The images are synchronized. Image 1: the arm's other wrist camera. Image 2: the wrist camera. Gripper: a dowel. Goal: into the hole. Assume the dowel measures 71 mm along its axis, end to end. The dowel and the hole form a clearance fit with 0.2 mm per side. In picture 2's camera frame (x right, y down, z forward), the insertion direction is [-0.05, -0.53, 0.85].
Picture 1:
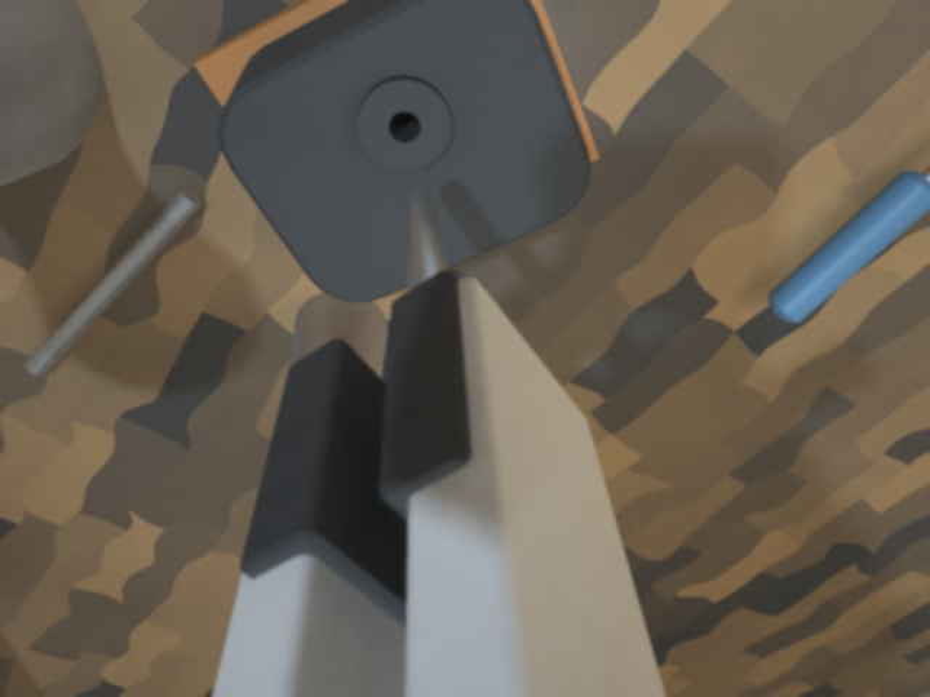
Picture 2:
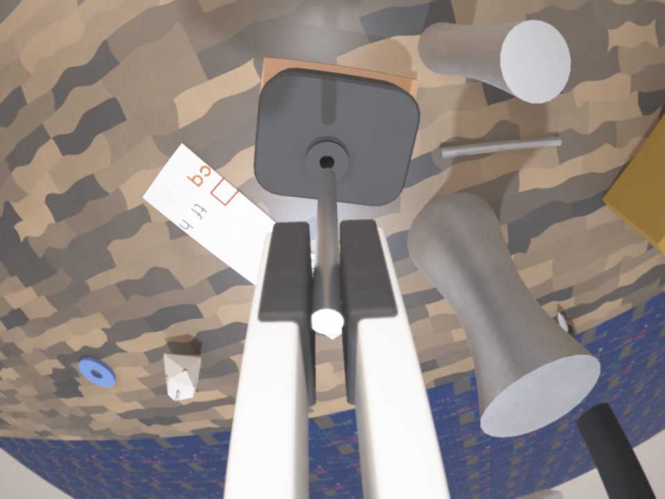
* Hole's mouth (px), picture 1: [404, 127]
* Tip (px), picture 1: [416, 184]
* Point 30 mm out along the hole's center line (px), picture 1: [407, 201]
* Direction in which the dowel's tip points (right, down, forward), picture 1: [-0.11, -0.60, 0.79]
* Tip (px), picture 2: [327, 175]
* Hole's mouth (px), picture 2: [326, 162]
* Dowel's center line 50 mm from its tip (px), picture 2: [326, 256]
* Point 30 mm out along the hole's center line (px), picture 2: [328, 193]
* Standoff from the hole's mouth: 20.5 mm
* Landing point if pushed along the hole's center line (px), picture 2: [326, 157]
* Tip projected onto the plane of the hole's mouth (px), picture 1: [413, 136]
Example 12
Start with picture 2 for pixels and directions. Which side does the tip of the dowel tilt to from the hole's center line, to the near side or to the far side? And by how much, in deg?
Far side, 1°
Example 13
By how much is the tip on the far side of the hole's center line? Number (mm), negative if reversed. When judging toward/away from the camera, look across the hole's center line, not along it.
-2.3
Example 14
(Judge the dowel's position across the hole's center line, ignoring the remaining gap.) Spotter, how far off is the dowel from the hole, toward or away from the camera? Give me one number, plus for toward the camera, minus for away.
+2.3 mm
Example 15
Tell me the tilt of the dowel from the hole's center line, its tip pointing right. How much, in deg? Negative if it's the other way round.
1
